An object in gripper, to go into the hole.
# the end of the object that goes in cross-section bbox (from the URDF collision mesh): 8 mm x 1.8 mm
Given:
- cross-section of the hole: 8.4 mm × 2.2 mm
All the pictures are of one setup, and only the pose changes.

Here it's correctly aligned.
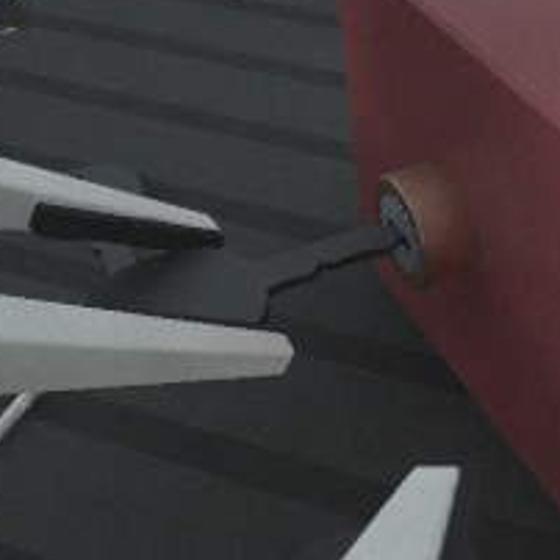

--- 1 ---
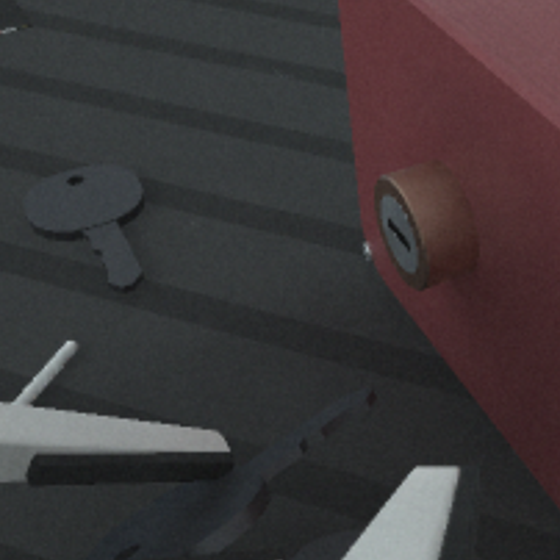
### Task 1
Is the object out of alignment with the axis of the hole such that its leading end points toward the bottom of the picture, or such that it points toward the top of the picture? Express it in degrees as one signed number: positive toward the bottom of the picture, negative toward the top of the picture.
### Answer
-11
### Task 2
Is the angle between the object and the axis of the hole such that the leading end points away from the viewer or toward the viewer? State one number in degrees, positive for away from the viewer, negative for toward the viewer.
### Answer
13
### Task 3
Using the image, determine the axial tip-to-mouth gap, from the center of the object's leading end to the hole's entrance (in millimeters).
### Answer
12.4 mm

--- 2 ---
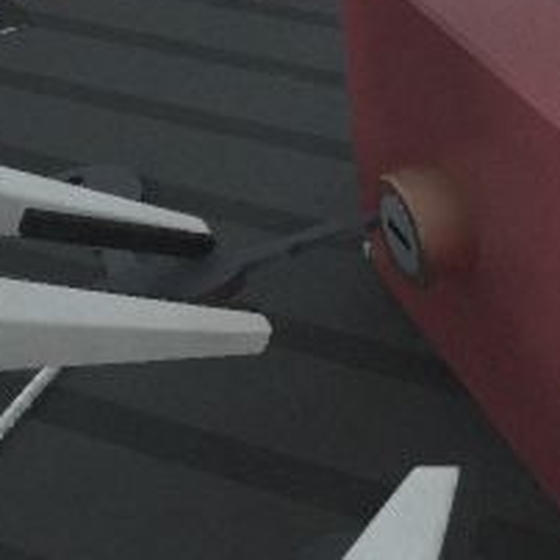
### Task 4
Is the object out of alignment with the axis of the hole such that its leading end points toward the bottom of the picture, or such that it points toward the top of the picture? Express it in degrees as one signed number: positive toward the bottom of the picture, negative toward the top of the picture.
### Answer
0
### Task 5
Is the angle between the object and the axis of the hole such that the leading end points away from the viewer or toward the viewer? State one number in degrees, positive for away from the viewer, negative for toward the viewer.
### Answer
0
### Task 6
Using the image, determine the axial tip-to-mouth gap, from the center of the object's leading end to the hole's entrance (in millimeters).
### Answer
1.5 mm

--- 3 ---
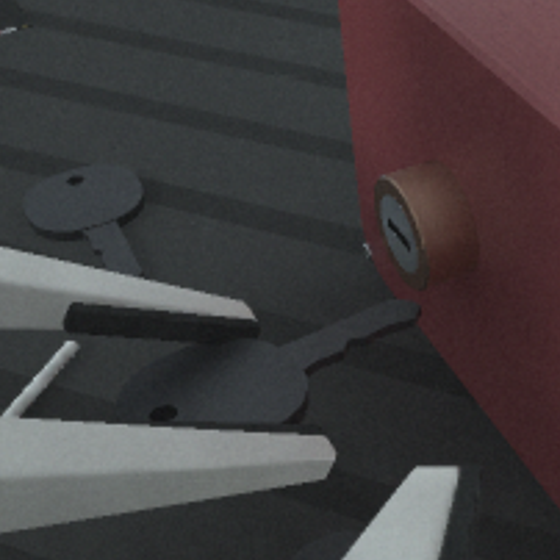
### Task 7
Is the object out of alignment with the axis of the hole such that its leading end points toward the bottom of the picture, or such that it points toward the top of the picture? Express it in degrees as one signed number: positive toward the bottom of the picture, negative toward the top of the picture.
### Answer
-3
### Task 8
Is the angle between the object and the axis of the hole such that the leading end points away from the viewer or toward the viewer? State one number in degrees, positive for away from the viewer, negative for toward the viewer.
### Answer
11
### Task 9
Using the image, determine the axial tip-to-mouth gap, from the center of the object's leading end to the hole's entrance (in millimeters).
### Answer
1.0 mm

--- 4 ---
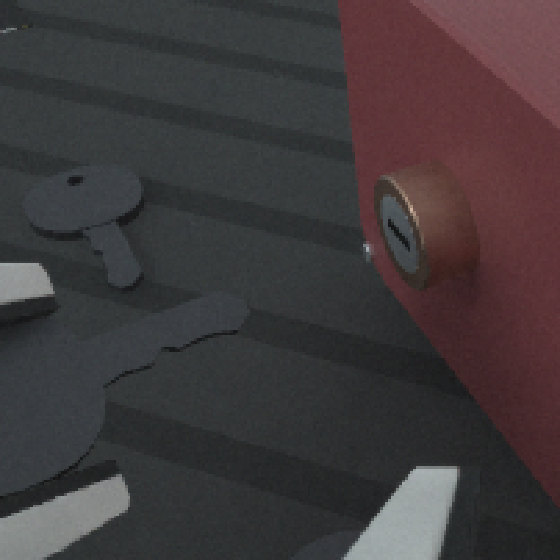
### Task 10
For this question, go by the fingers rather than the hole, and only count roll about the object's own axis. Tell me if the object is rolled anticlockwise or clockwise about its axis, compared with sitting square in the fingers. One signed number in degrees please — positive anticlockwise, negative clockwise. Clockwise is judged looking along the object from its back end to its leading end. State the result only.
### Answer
11
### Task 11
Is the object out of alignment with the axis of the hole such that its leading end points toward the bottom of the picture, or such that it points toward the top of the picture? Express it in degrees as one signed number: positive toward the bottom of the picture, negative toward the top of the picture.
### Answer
-2
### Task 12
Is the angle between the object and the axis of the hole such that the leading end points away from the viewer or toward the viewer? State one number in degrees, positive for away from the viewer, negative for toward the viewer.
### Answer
10
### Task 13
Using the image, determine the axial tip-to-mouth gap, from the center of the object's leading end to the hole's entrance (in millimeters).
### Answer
27.5 mm

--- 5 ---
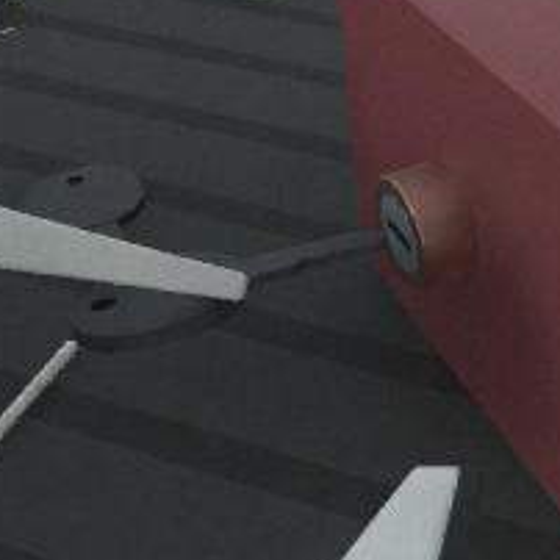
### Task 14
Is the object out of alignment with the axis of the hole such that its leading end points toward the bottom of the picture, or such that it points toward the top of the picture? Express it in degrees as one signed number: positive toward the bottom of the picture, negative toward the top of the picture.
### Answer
4
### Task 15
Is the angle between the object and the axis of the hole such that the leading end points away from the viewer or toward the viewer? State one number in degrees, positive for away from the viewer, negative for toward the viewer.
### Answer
-5
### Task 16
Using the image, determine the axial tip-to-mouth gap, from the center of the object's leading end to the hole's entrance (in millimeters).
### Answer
2.2 mm

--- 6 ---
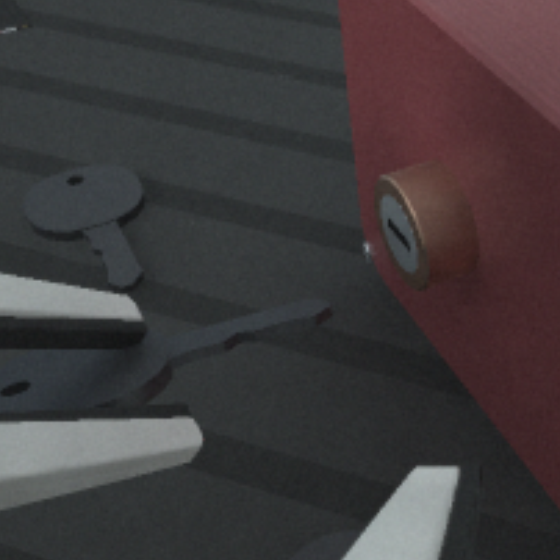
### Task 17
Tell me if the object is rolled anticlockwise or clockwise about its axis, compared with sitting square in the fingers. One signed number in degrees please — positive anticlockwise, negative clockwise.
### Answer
31
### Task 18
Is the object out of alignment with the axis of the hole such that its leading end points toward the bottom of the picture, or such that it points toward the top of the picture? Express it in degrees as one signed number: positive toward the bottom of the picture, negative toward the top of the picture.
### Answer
4
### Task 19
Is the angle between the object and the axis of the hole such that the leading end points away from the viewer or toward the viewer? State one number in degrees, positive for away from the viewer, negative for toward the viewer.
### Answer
-5
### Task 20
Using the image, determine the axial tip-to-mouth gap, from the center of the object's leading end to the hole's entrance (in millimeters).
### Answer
17.1 mm

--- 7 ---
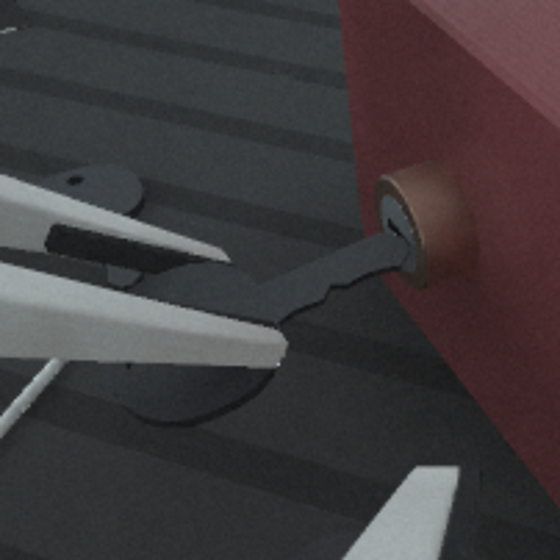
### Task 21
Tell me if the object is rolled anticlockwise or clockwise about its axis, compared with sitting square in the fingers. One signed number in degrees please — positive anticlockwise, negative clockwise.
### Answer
-24
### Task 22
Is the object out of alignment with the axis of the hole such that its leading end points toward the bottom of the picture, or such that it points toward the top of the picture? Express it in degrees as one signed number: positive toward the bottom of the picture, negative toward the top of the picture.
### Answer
-5
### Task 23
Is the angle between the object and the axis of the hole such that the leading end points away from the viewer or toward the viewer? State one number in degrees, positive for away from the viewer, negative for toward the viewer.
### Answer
-4
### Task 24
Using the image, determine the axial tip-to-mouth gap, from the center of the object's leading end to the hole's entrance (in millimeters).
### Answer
0.3 mm
